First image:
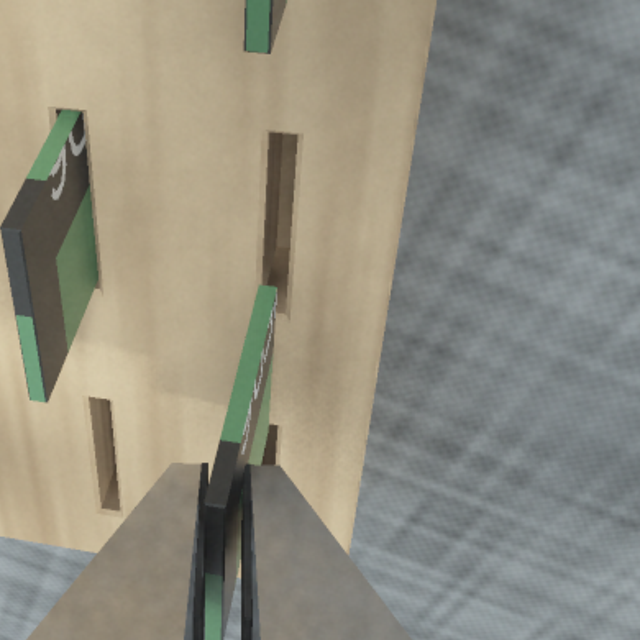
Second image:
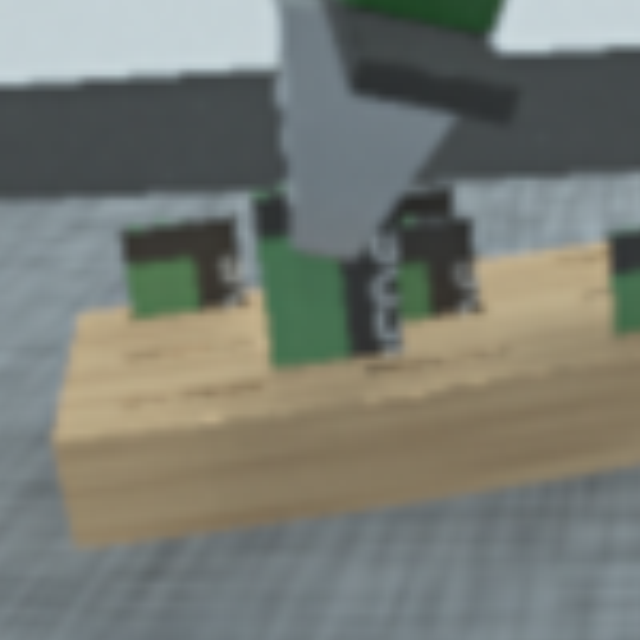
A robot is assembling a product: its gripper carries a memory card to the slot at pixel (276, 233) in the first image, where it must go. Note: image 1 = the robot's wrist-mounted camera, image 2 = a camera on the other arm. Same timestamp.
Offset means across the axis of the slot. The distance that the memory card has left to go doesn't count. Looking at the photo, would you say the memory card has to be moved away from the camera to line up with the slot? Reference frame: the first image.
No
